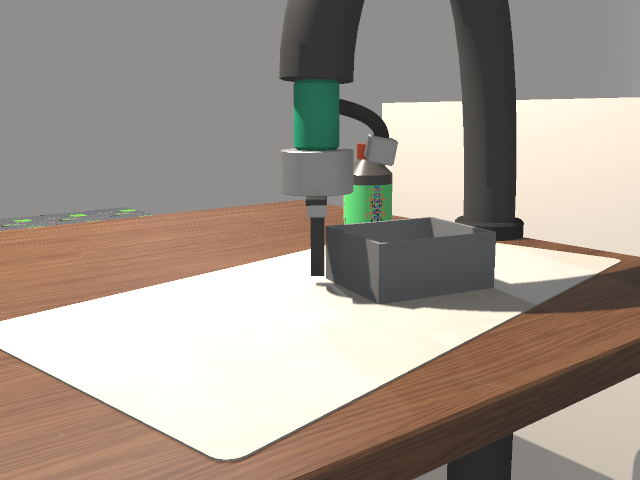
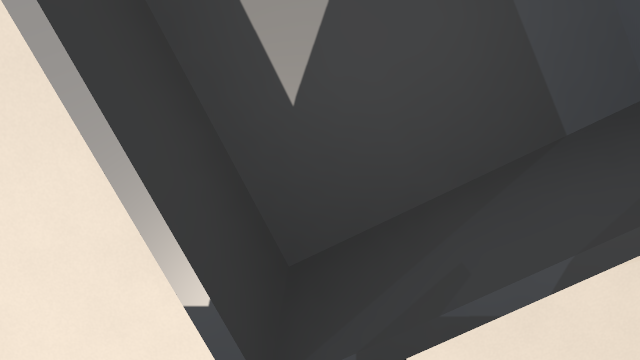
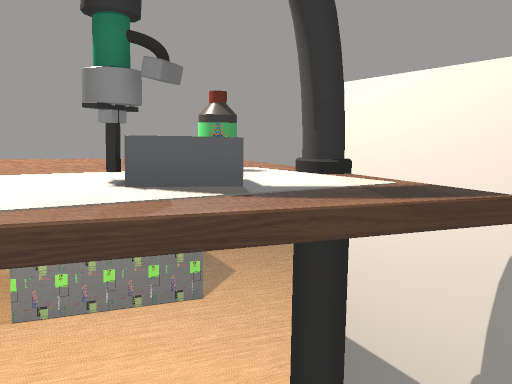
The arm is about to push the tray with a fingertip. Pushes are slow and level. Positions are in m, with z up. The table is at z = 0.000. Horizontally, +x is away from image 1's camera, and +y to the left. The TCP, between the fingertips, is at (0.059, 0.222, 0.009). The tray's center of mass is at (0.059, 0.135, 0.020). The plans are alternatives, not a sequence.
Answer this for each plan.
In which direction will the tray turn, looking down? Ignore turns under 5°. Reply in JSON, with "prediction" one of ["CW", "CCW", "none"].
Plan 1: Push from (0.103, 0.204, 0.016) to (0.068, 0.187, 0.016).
{"prediction": "CCW"}
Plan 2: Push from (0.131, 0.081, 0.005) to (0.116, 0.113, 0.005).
{"prediction": "CCW"}
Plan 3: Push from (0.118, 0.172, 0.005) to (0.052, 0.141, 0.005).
{"prediction": "CCW"}
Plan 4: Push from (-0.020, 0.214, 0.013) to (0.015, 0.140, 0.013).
{"prediction": "CCW"}
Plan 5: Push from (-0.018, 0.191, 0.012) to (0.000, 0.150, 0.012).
{"prediction": "CCW"}
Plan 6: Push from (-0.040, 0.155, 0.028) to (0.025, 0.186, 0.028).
{"prediction": "CW"}
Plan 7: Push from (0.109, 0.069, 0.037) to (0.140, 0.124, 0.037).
{"prediction": "CCW"}
